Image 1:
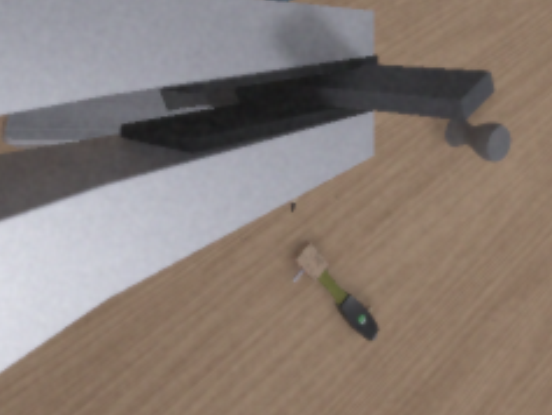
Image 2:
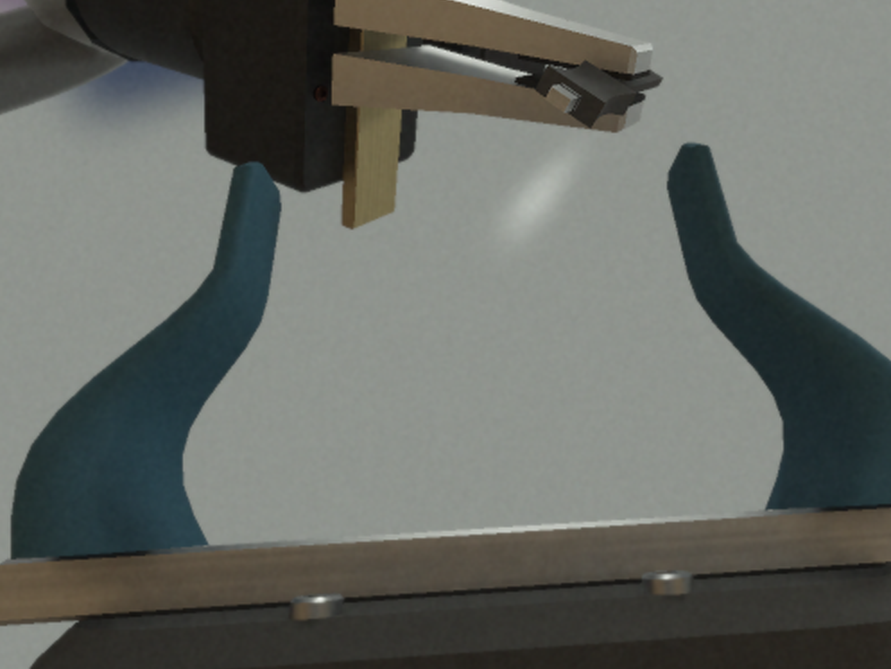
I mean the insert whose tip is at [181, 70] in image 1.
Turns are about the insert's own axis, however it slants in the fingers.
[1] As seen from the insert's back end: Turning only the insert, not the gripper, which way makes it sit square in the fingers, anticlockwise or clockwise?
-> Clockwise

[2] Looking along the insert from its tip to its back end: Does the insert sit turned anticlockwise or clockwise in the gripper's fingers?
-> Clockwise

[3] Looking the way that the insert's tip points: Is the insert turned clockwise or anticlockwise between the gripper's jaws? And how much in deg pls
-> Anticlockwise, 20.8°

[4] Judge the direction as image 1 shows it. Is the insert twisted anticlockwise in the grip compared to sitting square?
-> Yes
